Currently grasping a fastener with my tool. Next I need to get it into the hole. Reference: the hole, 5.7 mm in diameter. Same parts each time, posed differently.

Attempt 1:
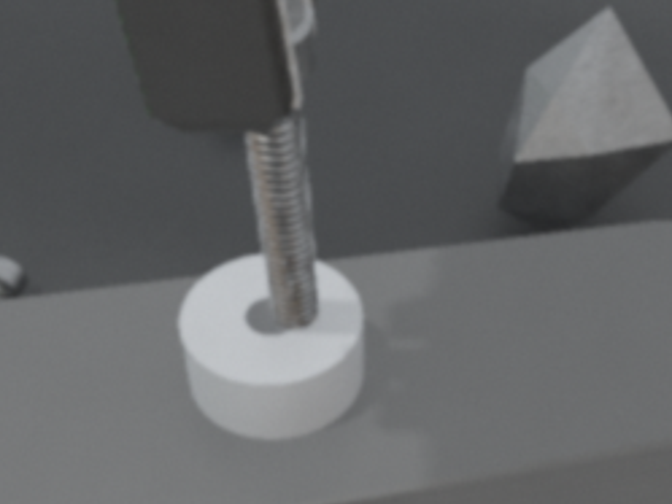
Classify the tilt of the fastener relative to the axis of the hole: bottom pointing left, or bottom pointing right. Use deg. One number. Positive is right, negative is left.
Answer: 1.7
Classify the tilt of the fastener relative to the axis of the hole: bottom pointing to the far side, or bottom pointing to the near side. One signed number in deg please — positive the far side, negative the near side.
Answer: 8.4
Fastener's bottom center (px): (296, 312)
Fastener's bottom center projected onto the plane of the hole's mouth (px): (296, 315)
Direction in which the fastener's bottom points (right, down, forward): [-0.09, 0.54, 0.84]
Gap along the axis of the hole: 0 mm

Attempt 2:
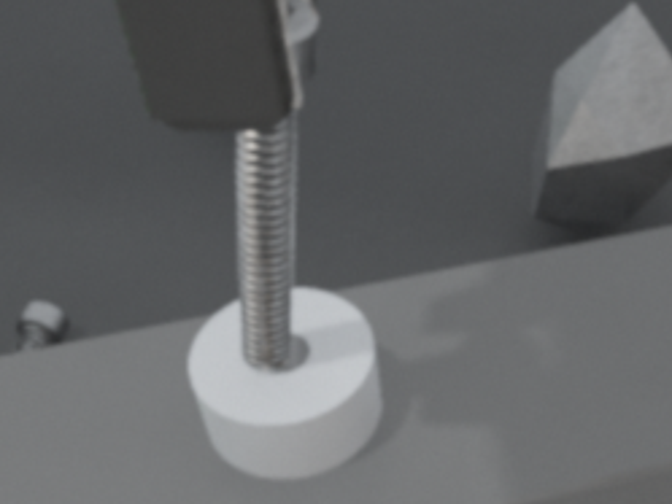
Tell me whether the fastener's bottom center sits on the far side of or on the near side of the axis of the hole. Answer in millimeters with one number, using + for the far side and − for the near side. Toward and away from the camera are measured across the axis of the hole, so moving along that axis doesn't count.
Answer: 0
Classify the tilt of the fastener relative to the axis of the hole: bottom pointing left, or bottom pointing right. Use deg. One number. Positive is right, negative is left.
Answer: -8.9
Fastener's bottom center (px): (266, 354)
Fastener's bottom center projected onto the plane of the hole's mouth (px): (267, 357)
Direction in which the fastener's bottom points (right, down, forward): [-0.16, 0.66, 0.74]
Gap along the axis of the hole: 1 mm
